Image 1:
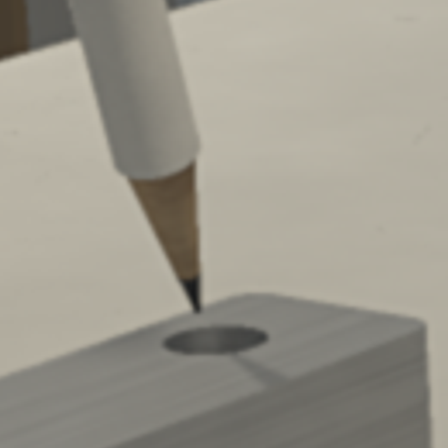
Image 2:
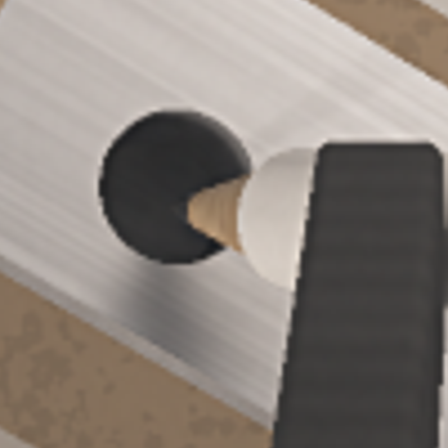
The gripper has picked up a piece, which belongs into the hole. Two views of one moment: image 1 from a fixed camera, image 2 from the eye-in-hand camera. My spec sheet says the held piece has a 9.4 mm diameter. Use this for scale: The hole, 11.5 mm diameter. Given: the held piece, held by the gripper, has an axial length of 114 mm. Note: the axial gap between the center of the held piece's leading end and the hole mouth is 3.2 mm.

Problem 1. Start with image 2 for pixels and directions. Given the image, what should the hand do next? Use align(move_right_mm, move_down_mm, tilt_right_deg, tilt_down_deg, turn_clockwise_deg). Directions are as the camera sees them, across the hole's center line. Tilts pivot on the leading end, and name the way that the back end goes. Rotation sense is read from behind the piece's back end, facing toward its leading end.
align(0.3, -1.8, -20, -5, 0)
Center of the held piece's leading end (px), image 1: (198, 310)
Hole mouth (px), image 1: (215, 340)
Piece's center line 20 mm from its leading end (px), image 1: (157, 154)
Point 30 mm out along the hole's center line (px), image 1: (196, 64)
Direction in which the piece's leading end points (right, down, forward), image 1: [0.21, 0.79, 0.57]
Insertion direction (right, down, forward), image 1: [0.07, 0.96, 0.29]
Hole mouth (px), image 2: (177, 186)
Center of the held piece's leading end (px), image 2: (176, 208)
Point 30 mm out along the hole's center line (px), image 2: (214, 157)
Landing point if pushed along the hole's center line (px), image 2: (173, 211)
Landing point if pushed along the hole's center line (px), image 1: (200, 339)

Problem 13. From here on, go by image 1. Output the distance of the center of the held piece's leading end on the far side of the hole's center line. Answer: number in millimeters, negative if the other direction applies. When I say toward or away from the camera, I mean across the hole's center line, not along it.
1

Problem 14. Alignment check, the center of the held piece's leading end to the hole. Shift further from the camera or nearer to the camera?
Nearer
